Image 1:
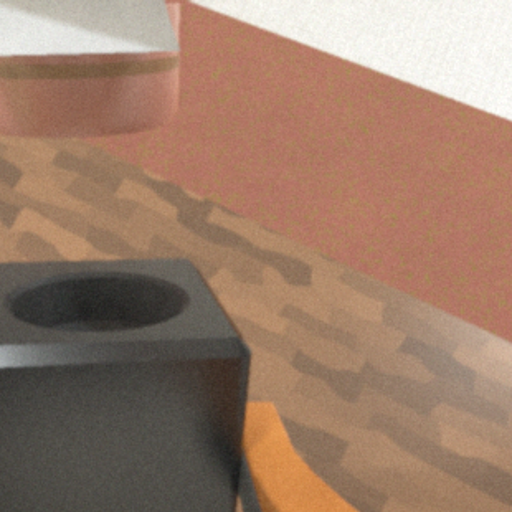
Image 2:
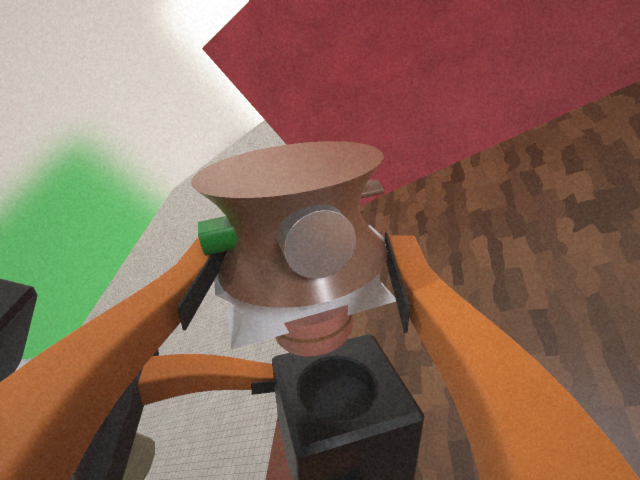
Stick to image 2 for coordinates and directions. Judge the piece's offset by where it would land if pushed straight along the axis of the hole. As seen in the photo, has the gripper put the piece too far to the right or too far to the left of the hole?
It has put it too far to the left.

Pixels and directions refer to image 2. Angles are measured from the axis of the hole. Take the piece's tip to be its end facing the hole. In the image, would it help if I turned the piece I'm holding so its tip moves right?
No

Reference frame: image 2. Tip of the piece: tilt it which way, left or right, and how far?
6° to the left
